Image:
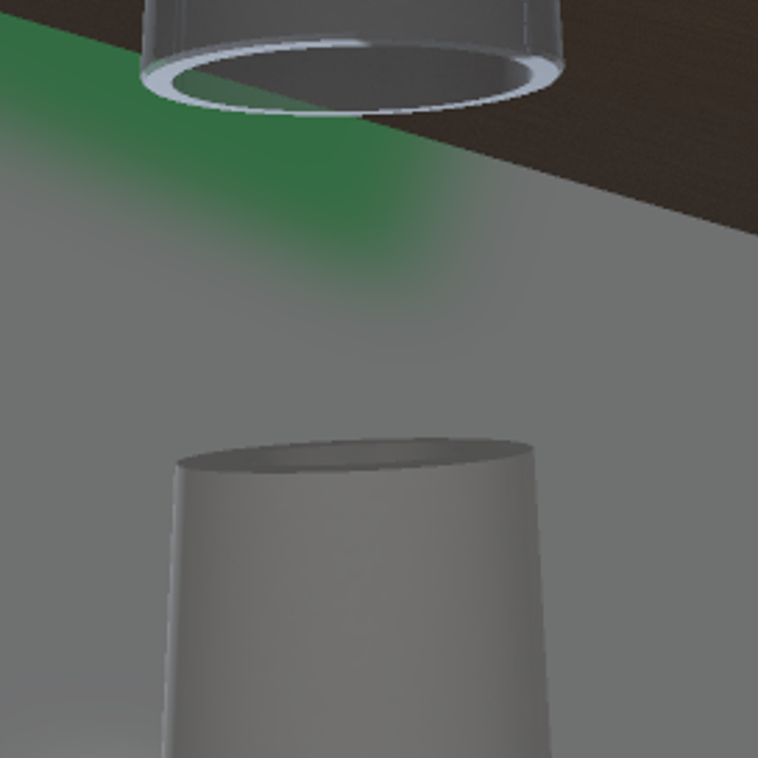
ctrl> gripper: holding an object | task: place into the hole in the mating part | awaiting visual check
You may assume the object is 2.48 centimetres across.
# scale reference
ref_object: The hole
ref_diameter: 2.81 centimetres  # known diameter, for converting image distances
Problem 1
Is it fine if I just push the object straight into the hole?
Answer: Yes. It's lined up and straight, so push it straight in.
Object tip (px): (356, 453)
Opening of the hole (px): (354, 83)
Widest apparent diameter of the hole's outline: 360 px
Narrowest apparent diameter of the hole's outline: 66 px
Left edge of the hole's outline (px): (173, 87)
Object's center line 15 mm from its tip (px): (358, 716)
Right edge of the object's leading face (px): (532, 445)
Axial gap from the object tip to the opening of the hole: 25.5 mm
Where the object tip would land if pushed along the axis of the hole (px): (354, 83)
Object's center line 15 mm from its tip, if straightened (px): (358, 716)
